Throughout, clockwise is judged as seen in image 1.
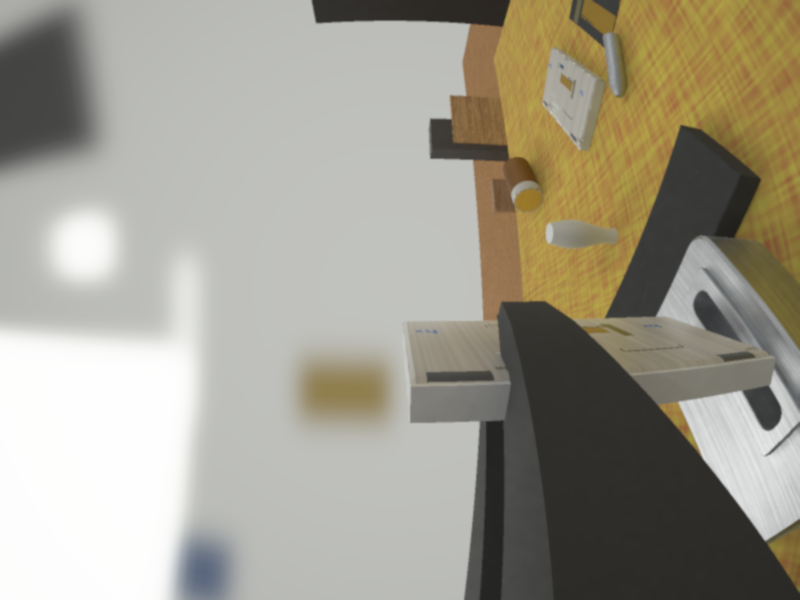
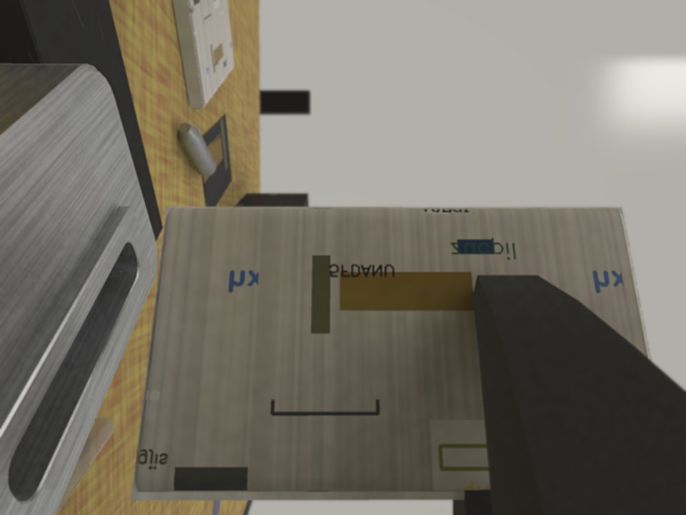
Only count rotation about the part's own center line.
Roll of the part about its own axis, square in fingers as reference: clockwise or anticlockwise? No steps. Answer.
anticlockwise
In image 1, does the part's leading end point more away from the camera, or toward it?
away
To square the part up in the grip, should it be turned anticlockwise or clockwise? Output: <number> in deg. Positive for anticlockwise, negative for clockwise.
-32
